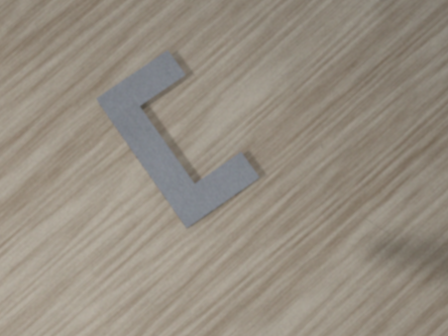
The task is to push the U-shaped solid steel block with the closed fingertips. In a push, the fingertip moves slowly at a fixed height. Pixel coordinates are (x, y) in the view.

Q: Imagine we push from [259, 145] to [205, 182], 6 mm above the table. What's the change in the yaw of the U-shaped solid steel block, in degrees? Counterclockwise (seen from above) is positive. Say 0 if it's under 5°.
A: -25
